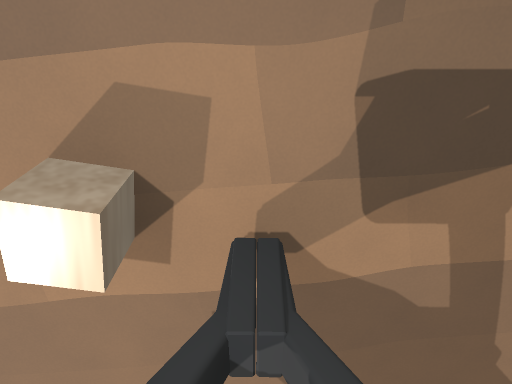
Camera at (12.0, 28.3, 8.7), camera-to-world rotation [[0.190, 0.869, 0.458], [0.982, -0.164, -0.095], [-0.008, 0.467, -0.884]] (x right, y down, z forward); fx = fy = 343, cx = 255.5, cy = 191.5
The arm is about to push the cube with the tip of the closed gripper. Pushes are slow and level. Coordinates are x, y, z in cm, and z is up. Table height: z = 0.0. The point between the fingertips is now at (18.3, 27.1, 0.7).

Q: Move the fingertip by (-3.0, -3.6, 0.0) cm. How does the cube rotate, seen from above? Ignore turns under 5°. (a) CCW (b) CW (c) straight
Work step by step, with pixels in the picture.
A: The push goes from (256, 258) to (101, 190).
In the picture, it goes mostly left.
The center of mass is at (74, 222). Projected to the push's height, it's at (83, 212).
The push's line passes above the center of mass.
Pushing left, above the center of mass, turns it counterclockwise.
Answer: a

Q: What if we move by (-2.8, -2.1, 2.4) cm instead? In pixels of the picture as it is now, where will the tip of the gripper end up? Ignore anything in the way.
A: (129, 239)
